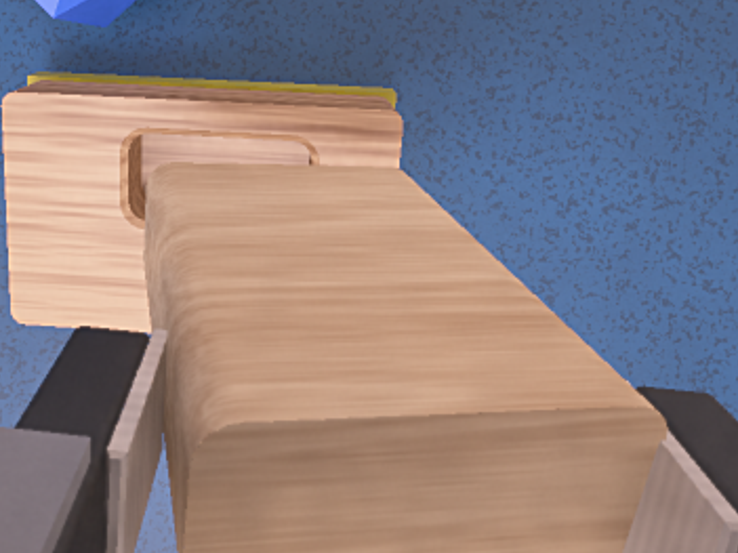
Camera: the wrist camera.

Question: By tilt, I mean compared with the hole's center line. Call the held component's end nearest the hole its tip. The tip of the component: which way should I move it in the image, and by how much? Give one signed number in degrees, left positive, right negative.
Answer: -14°
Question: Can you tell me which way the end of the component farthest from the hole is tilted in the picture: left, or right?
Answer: Right
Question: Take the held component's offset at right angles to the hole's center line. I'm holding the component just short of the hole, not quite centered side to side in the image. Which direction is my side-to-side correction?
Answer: Leftward.
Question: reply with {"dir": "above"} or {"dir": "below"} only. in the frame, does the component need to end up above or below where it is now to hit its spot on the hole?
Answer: {"dir": "below"}
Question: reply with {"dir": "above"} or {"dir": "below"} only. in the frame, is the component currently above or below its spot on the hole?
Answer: {"dir": "above"}
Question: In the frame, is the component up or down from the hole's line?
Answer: It's up from the line in the frame.
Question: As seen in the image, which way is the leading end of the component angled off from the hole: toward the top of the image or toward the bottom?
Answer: top
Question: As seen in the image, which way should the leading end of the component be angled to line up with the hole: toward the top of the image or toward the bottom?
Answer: bottom
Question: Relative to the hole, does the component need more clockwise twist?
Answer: No.
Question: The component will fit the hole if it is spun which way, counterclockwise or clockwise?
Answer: counterclockwise
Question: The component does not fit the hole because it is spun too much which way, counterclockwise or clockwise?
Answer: clockwise
